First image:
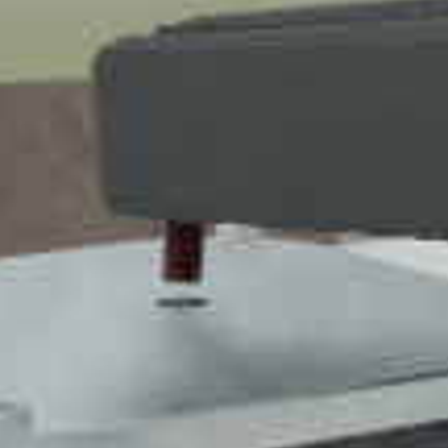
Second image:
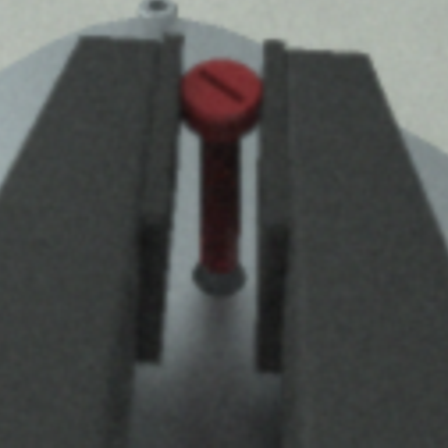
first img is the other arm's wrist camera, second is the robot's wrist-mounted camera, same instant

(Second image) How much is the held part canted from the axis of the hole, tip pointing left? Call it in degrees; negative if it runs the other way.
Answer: -1
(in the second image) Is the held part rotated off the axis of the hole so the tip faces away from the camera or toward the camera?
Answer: Away
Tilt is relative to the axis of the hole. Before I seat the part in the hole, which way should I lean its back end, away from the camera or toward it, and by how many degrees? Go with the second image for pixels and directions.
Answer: Away from the camera, by 6 degrees.
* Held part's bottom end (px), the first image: [181, 279]
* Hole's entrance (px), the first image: [181, 302]
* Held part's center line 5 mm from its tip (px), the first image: [184, 226]
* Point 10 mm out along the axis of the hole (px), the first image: [178, 194]
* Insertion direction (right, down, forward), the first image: [0.04, 0.94, 0.34]
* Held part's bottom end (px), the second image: [219, 258]
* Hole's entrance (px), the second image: [219, 275]
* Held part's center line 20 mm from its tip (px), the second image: [221, 96]
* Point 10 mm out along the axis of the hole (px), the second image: [222, 189]
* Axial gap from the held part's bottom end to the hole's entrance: 2 mm
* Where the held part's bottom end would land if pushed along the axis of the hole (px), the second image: [218, 276]
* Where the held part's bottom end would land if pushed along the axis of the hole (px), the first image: [181, 302]
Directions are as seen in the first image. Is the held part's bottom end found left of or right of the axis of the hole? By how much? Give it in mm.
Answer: 0 mm
